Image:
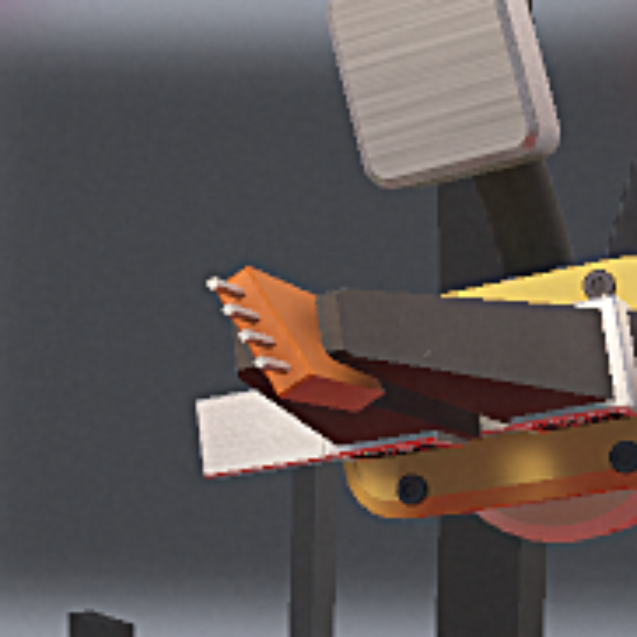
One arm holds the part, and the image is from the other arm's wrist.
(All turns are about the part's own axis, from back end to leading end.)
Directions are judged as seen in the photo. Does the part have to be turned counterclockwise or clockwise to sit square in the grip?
clockwise
